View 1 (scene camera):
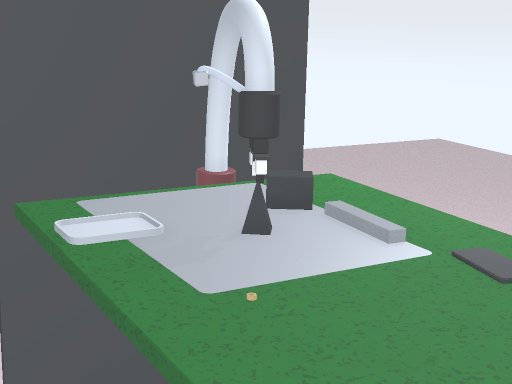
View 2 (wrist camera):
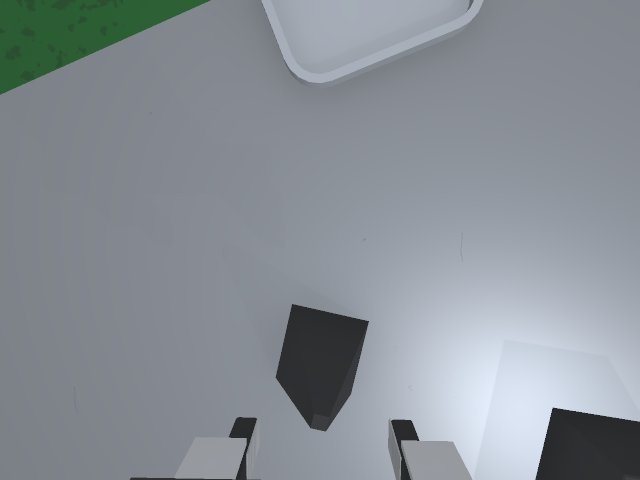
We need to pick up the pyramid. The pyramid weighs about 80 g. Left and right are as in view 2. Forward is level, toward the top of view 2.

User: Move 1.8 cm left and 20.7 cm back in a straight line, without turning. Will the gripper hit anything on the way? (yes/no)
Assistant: no
